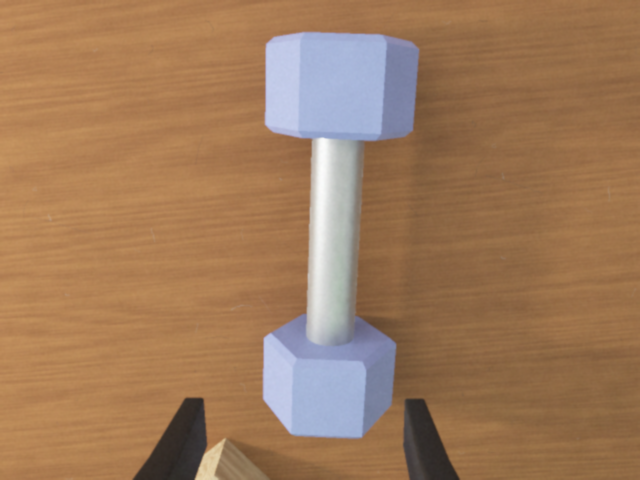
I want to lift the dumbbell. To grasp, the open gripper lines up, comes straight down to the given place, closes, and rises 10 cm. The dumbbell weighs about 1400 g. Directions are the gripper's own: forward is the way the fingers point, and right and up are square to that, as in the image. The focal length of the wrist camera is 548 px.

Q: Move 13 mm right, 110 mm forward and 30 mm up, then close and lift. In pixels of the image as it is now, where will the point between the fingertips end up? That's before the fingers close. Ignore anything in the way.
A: [341, 236]

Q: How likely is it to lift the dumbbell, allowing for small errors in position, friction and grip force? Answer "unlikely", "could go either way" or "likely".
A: likely

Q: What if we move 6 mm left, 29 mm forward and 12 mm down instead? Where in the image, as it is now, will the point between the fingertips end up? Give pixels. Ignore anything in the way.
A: [292, 405]

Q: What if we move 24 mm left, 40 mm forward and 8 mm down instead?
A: [247, 379]

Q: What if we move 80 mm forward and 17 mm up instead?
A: [313, 283]
